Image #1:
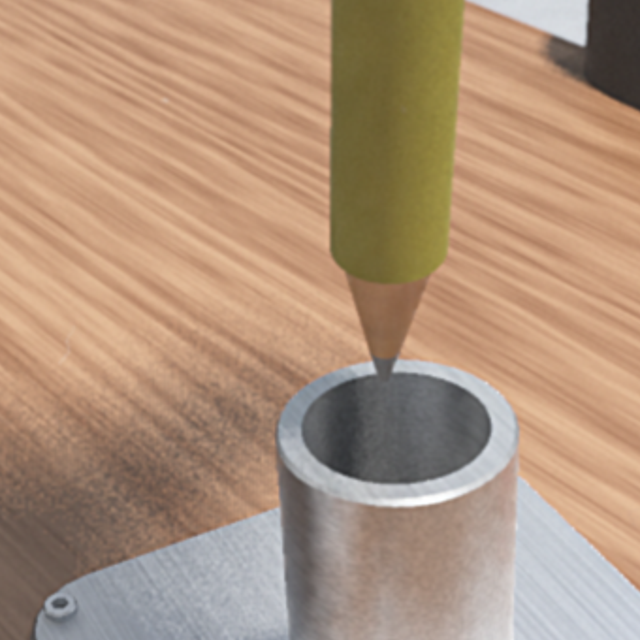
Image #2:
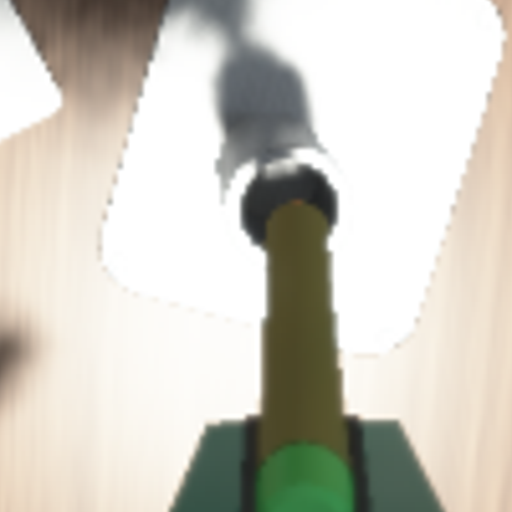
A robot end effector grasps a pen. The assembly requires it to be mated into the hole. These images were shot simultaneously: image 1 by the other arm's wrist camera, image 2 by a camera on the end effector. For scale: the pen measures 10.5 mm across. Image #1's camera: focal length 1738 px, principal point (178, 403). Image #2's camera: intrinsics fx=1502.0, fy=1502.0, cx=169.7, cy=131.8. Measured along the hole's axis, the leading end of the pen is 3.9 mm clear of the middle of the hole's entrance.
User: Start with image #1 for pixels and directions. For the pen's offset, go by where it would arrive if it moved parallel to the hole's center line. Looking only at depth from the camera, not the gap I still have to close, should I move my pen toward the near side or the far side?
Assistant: Toward the near side.
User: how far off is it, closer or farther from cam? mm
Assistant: farther, 2.4 mm
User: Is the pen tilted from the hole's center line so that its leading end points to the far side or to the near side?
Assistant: far side
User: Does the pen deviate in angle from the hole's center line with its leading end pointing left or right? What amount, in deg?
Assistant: left, 2.5°
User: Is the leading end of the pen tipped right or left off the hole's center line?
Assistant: left
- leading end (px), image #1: (383, 378)
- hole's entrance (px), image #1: (395, 425)
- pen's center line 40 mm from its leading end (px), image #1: (397, 12)
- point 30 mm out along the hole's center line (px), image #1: (390, 143)
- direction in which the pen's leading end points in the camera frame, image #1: [0.06, 0.72, 0.70]
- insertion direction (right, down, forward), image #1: [0.09, 0.81, 0.58]
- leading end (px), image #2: (296, 200)
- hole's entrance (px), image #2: (289, 210)
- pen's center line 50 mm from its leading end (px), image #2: (299, 313)
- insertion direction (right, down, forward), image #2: [0.00, -0.14, 0.99]
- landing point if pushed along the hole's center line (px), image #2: (294, 196)
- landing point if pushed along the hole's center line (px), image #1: (384, 411)
